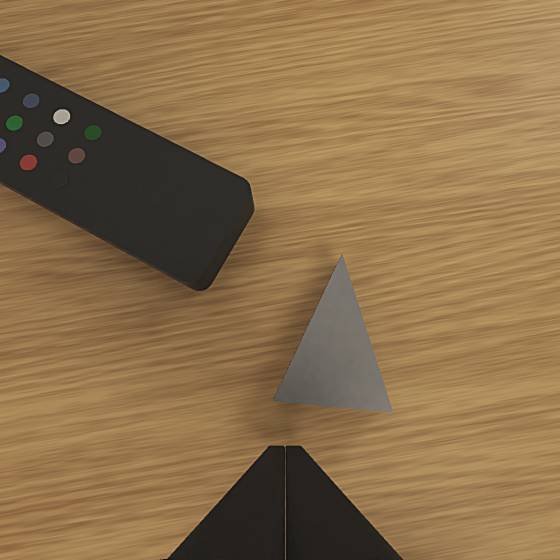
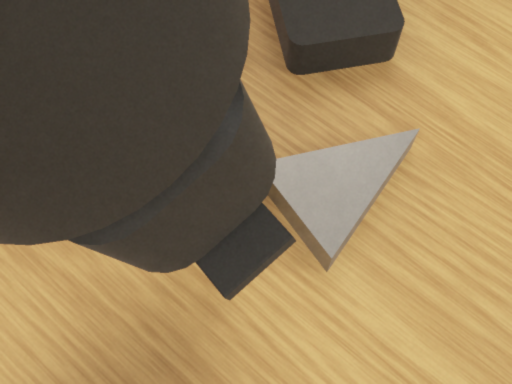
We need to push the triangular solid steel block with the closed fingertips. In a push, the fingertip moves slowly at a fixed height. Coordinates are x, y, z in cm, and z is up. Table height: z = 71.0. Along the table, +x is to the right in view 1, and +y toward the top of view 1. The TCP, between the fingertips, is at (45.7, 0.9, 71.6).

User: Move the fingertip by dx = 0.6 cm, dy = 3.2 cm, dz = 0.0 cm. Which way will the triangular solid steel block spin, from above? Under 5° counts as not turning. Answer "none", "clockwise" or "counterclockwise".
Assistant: clockwise
